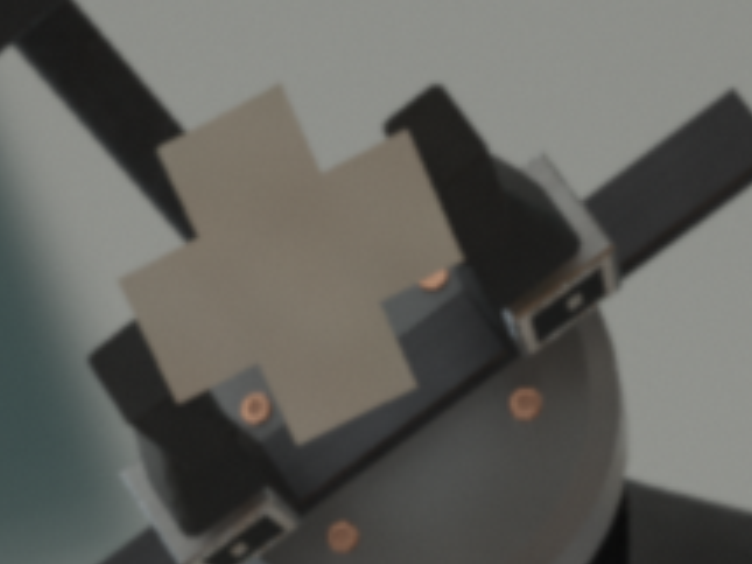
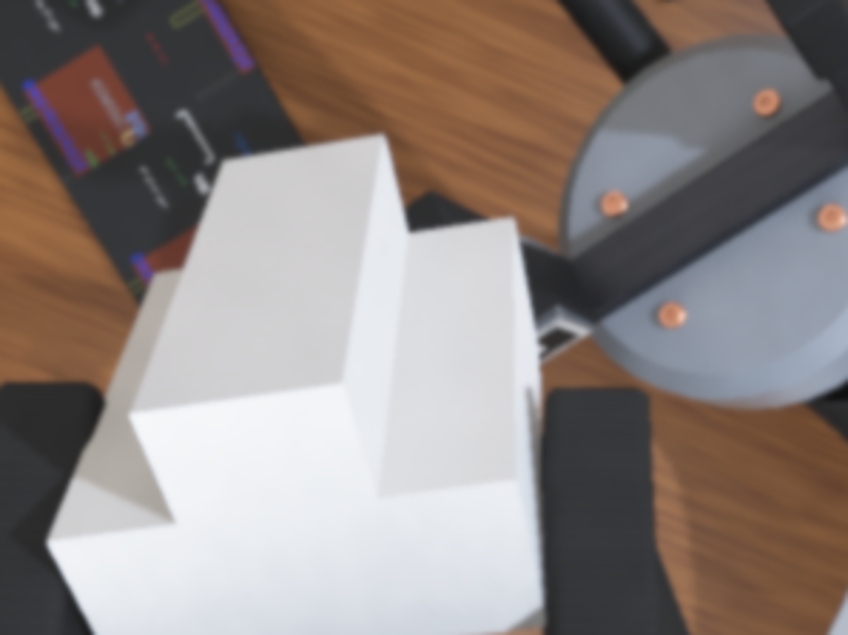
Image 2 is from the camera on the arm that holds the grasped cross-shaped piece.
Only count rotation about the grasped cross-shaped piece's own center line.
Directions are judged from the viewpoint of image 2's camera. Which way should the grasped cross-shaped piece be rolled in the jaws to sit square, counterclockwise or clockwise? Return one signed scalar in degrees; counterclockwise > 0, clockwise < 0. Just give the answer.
-10.5

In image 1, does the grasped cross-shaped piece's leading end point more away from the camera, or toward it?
Toward

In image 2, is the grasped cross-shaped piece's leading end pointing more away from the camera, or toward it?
Away
